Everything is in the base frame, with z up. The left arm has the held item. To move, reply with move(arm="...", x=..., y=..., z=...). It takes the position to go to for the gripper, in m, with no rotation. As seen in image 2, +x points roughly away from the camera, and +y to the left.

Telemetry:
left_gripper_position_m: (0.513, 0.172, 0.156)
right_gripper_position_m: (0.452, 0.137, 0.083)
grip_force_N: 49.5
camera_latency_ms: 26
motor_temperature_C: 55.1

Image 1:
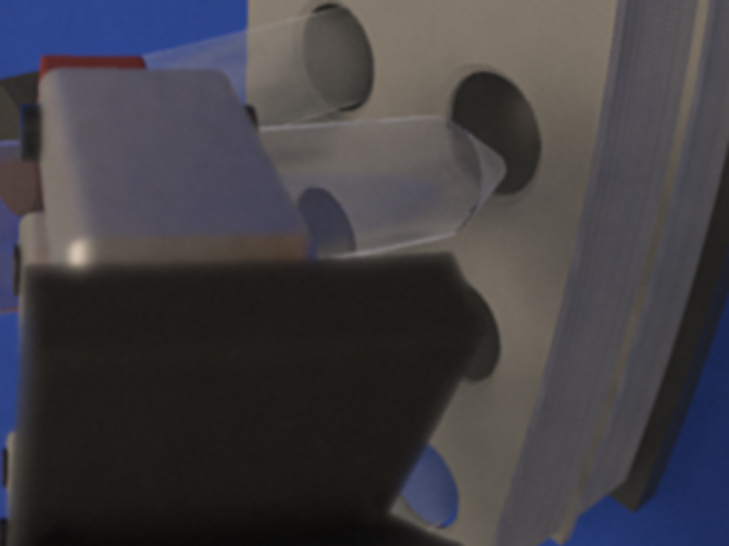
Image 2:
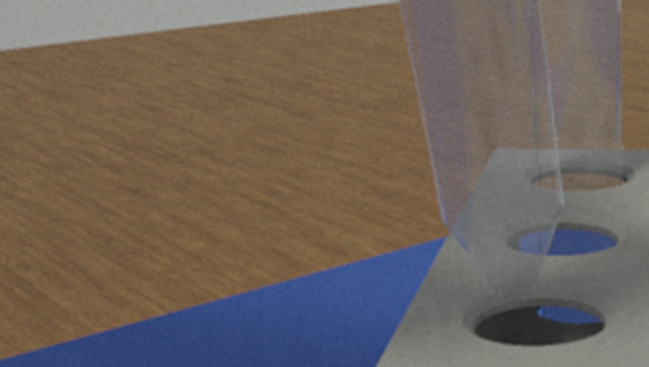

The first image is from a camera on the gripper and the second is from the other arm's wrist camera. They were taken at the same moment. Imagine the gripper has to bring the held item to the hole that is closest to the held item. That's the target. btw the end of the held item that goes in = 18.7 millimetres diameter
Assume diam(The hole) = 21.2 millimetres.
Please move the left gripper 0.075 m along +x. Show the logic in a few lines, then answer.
Now at (0.513, 0.172, 0.156)
Move by (0.075, 0.000, 0.000)
x: 0.513 + 0.075 = 0.588
y: 0.172 + 0.000 = 0.172
z: 0.156 + 0.000 = 0.156
So: move(arm="left", x=0.588, y=0.172, z=0.156)

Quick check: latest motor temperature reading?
55.1 C

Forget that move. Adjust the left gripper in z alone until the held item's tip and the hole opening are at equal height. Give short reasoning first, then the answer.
Now at (0.513, 0.172, 0.156)
Move by (0.000, 0.000, -0.002)
x: 0.513 + 0.000 = 0.513
y: 0.172 + 0.000 = 0.172
z: 0.156 - 0.002 = 0.154
So: move(arm="left", x=0.513, y=0.172, z=0.154)
